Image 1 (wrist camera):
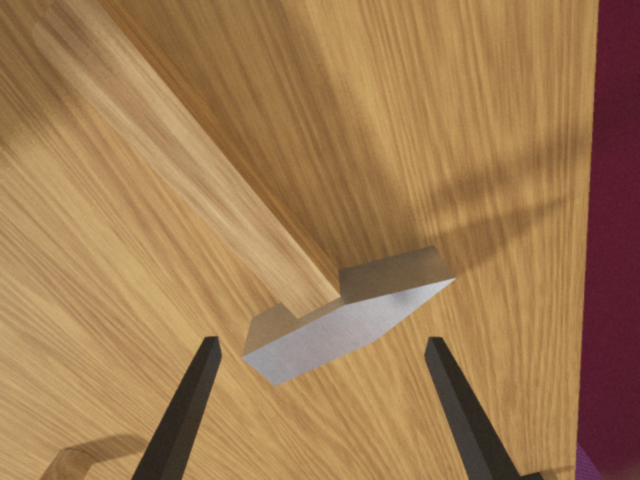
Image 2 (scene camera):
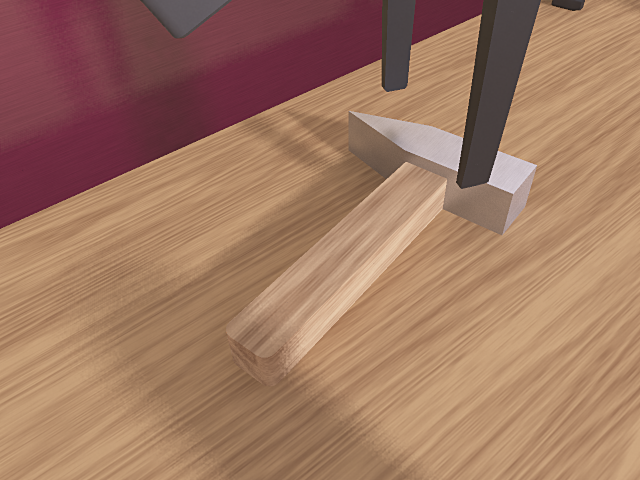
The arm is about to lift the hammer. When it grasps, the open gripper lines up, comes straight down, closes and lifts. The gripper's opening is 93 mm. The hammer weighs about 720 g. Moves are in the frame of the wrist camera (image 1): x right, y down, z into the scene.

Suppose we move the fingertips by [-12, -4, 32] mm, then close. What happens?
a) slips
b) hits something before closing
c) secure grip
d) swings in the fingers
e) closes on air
b

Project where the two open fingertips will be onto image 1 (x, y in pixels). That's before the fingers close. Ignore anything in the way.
[217, 318] and [384, 318]
